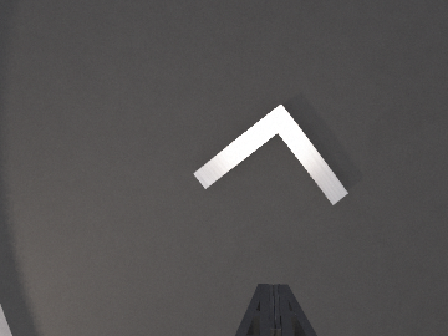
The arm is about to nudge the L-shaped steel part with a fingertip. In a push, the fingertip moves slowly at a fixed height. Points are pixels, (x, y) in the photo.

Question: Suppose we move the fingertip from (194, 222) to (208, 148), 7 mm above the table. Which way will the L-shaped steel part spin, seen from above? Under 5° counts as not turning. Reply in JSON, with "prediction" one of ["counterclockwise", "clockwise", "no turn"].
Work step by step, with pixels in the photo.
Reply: In the photo, it goes mostly up.
The center of mass is at (275, 154).
The push's line passes left of the center of mass.
Pushing up, left of the center of mass, turns it clockwise.
Answer: {"prediction": "clockwise"}
